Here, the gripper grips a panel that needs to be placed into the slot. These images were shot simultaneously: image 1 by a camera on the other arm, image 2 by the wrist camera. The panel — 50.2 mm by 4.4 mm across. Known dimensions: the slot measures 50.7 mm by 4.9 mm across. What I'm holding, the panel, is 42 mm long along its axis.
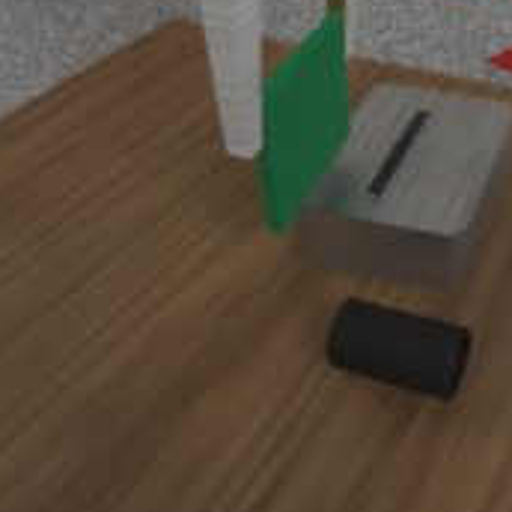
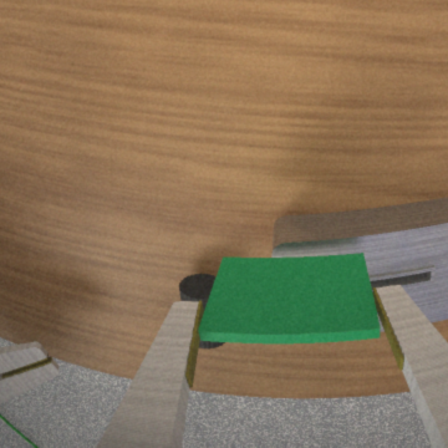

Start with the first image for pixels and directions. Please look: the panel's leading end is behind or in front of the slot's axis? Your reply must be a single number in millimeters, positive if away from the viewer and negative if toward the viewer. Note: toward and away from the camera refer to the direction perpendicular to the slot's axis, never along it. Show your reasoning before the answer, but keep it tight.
The first image: leading end at (312, 179), slot at (400, 149)
The second image: leading end at (293, 261), slot at (367, 286)
Let g be the gap along the axis, d the offset away from the first image's camera, and s the offset to the right in the first image
s ≈ -26.8 mm
In the first image it looks -8.4 mm out along the axis: 0.84 g + 0.54 d + 0.03 s = -8.4
In the second image it looks -22.9 mm across the axis (right is positive): 0.98 d + 0.17 s = -22.9
Solving: g = 3.0 mm, d = -18.7 mm
=> -18.7
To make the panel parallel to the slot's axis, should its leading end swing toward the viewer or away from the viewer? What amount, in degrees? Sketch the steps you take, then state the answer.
If it were straight, the panel would be seen about 56° from end-on
It's seen about 53° from end-on
Its rear end leans 56 - 53 = 3° toward the viewer, so its leading end points away from the viewer
=> Toward, 3°
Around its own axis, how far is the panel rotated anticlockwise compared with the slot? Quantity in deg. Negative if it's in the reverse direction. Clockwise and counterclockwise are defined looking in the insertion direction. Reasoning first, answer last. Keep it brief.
Across its leading end, its midline runs from (306, 177) to (319, 180)
Matched to the slot, that would run from (306, 177) to (319, 180)
So it's rolled about 0°
=> 0
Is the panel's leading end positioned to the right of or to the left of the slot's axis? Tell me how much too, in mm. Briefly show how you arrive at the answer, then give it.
Leading end at (312, 179), slot at (400, 149)
Gap along the axis ≈ 2.8 mm
Pushed straight in, it lands at (313, 187)
Its miss has a component of 88.6 px to the left
Scale that way ≈ 3.31 px/mm
Offset = 88.6 / 3.31 = 26.8 mm
=> Left, 26.8 mm
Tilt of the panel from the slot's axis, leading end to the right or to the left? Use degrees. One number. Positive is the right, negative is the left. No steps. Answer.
1
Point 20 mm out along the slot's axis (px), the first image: (399, 93)
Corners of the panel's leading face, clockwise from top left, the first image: (338, 131), (351, 133), (283, 234), (268, 231)
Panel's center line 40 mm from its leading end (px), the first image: (300, 57)
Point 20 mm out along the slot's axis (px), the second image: (377, 318)
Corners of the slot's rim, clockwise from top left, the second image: (300, 287), (431, 271), (430, 280), (301, 297)
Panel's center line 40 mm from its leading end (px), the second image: (288, 335)
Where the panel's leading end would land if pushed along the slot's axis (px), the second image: (292, 257)
